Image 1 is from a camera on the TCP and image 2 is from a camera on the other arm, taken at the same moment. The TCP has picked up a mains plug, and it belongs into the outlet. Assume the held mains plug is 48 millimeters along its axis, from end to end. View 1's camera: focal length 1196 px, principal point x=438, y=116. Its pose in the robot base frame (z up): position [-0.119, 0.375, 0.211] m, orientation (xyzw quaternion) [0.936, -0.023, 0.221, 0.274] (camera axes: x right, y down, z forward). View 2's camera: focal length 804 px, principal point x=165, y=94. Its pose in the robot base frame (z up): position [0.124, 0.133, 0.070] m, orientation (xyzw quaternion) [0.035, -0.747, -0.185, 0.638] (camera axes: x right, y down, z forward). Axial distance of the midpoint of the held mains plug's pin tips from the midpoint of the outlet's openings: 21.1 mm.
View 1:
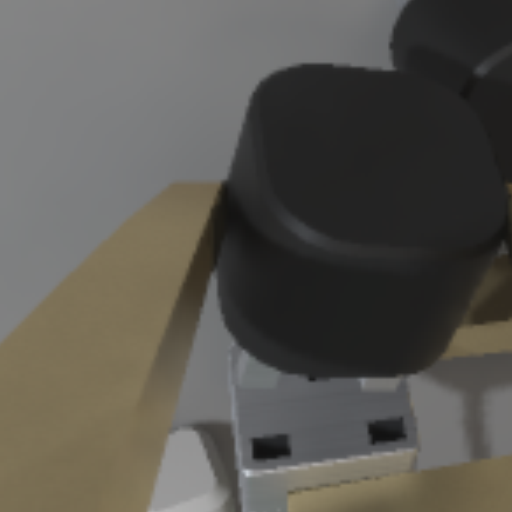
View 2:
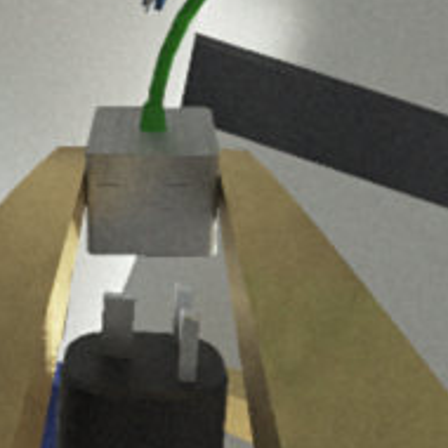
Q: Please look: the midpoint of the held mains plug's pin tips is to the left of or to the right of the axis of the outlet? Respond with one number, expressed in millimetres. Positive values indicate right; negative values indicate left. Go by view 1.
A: -3

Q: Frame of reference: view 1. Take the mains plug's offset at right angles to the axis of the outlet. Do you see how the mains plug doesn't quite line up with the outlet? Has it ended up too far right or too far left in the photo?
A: It's ended up too far left.

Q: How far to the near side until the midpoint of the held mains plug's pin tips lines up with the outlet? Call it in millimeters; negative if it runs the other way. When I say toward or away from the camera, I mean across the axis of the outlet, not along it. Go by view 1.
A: 0

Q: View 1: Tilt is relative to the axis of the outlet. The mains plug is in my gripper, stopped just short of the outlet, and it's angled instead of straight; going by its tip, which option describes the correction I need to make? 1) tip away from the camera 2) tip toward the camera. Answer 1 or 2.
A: 1
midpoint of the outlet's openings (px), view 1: x=322, y=394
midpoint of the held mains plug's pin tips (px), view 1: x=309, y=336
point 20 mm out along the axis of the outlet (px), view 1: x=325, y=338
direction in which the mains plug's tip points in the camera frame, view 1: [-0.31, 0.71, 0.63]
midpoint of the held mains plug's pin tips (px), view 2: x=149, y=295
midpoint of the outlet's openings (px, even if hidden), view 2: x=151, y=223
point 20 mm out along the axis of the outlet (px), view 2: x=149, y=298
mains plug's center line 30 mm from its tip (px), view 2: x=141, y=412
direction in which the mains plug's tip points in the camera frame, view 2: [0.07, -1.00, -0.06]
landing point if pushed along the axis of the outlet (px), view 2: x=150, y=218
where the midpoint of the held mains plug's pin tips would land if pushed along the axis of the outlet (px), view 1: x=307, y=395

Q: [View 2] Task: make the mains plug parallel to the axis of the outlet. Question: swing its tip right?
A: no
